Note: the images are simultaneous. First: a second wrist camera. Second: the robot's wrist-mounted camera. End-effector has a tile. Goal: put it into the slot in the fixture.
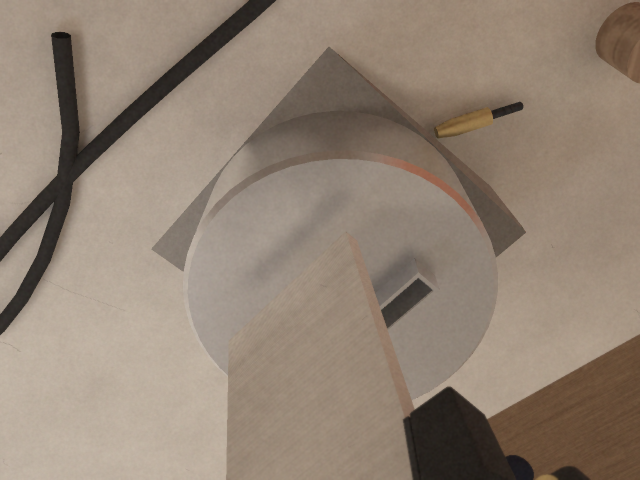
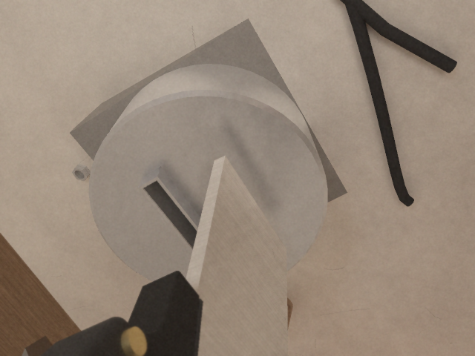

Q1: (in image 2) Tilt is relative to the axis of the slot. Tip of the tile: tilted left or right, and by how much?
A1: Right by 4°
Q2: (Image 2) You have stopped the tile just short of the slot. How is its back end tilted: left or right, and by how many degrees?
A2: Left, 4°
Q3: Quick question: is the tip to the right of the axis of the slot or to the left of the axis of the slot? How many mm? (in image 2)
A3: right, 26.6 mm
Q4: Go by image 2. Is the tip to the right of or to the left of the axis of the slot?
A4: right
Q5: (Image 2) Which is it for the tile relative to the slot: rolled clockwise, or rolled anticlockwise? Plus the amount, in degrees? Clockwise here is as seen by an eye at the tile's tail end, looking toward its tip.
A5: clockwise, 2 deg
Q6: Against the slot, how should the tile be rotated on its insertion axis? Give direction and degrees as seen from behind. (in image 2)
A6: Anticlockwise 2°
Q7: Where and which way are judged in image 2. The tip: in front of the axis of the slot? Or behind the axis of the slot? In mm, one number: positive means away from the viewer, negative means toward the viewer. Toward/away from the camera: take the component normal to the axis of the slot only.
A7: -19.2
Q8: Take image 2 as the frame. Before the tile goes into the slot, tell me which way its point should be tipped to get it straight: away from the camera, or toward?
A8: Away
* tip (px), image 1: [290, 291]
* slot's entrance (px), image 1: [366, 335]
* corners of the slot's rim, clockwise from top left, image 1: [305, 376], [418, 278], [432, 290], [319, 386]
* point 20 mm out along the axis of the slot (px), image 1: [370, 376]
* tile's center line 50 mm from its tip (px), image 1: [307, 418]
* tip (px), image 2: [252, 206]
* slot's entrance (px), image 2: [187, 230]
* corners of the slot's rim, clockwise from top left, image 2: [143, 188], [156, 181], [226, 268], [214, 274]
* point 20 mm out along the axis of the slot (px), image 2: [181, 259]
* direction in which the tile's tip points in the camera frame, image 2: [0.08, -0.56, 0.83]
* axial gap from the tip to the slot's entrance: 7.7 mm
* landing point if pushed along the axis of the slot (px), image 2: [252, 197]
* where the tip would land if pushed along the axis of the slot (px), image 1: [291, 278]
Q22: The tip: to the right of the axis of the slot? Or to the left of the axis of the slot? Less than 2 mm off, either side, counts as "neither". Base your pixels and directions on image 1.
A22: left
